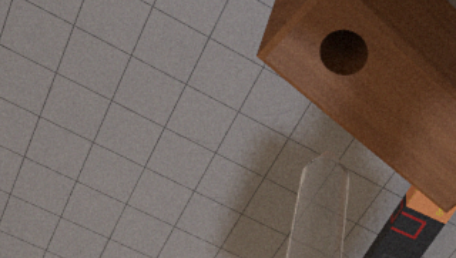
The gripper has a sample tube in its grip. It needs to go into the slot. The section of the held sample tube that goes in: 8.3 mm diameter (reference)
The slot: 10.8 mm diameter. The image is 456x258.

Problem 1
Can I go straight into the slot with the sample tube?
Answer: Yes. It's lined up and straight, so push it straight in.

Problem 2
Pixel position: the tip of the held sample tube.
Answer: [328, 155]

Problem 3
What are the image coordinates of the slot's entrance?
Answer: [343, 52]

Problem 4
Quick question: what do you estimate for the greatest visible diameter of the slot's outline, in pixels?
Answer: 49 px

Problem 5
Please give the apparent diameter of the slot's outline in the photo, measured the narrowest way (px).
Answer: 45 px

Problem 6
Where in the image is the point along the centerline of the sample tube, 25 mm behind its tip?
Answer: [316, 241]

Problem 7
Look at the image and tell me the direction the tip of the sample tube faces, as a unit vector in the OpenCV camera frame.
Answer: [0.03, -0.64, 0.77]

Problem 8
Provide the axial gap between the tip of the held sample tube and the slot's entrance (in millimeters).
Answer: 43.9 mm

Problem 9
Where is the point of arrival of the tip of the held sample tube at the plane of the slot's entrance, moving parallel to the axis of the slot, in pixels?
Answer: [344, 50]

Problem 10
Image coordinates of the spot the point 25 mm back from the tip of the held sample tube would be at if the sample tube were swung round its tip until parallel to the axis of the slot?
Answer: [316, 241]
